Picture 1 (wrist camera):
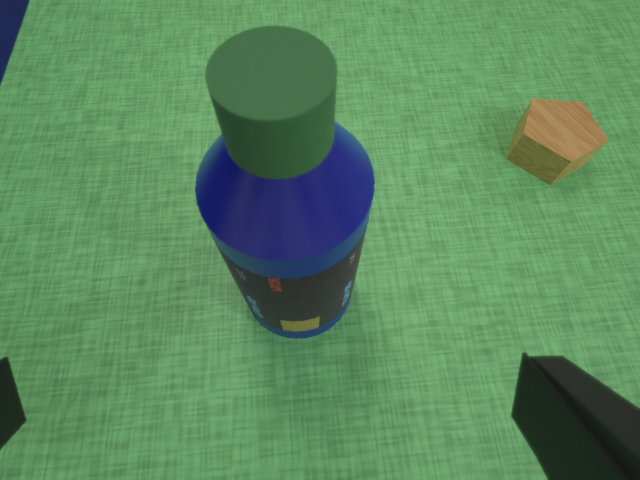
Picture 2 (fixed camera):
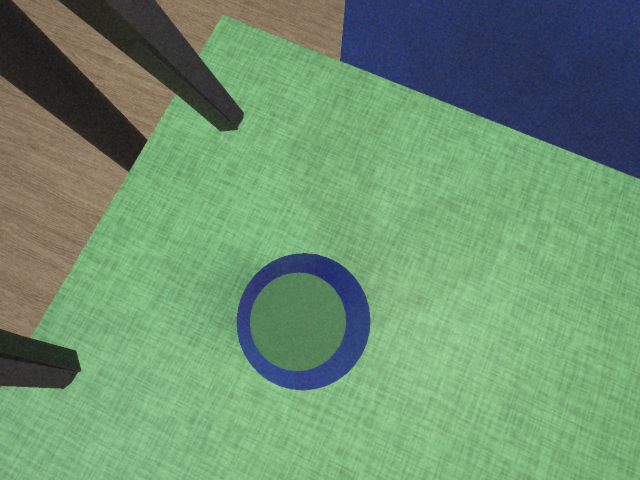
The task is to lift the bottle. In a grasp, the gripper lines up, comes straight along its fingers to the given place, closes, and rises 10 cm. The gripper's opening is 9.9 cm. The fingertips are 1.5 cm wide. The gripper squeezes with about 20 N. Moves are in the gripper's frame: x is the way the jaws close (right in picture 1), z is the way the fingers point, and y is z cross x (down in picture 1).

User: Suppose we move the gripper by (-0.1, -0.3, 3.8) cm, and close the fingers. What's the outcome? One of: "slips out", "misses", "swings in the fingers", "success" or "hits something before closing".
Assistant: slips out

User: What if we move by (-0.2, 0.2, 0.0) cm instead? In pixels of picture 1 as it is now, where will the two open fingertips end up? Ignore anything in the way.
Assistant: (10, 396) and (504, 391)

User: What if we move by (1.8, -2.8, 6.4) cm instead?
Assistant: (188, 186) and (492, 184)
